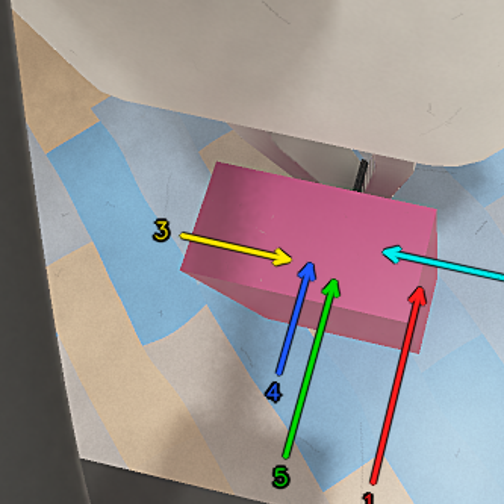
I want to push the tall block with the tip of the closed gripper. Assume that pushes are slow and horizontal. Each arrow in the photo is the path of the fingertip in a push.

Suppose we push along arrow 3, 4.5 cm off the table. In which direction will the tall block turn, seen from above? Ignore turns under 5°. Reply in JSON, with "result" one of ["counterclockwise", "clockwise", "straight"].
{"result": "straight"}
